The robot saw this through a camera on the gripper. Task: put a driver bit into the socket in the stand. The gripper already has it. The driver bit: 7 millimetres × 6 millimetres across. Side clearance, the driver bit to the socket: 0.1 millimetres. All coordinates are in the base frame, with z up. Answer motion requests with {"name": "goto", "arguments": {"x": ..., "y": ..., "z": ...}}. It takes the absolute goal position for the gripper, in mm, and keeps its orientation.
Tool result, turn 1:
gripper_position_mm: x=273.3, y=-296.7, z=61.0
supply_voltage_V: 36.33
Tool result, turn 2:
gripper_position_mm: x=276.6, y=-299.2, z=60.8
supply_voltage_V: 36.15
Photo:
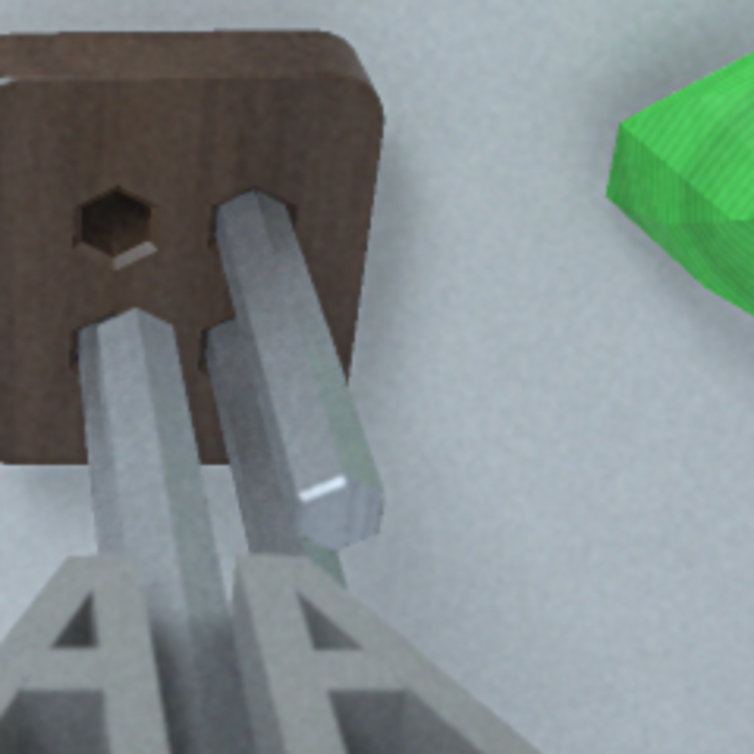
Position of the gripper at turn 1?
x=273.3, y=-296.7, z=61.0

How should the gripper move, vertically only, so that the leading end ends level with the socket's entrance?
{"name": "goto", "arguments": {"x": 276.6, "y": -299.2, "z": 42.8}}
